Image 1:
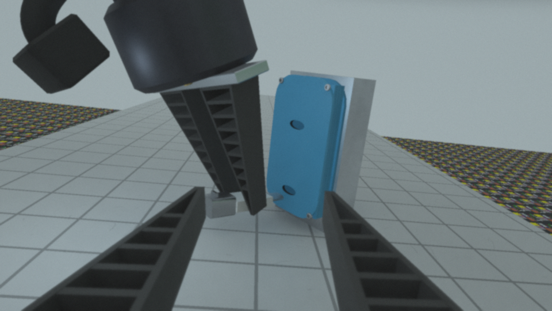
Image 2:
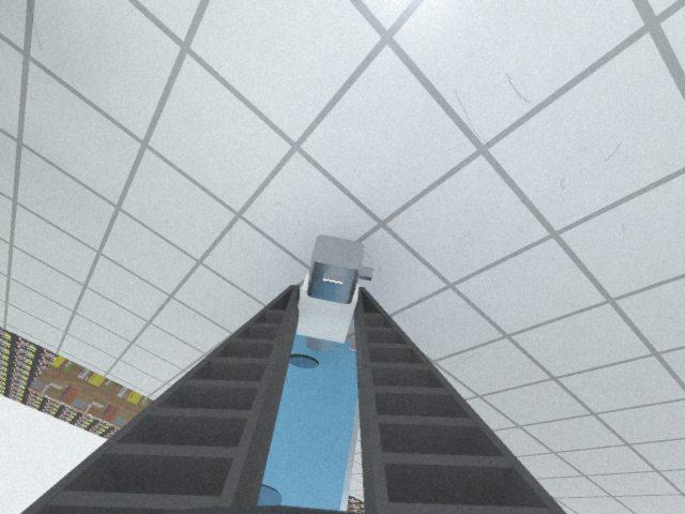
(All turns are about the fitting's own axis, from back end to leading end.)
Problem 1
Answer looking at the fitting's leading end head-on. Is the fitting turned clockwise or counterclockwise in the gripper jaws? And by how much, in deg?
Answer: Counterclockwise, 6°

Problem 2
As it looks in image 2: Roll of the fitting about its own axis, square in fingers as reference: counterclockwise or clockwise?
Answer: Clockwise

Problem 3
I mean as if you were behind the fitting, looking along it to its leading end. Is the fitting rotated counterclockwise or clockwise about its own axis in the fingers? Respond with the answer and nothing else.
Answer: Clockwise
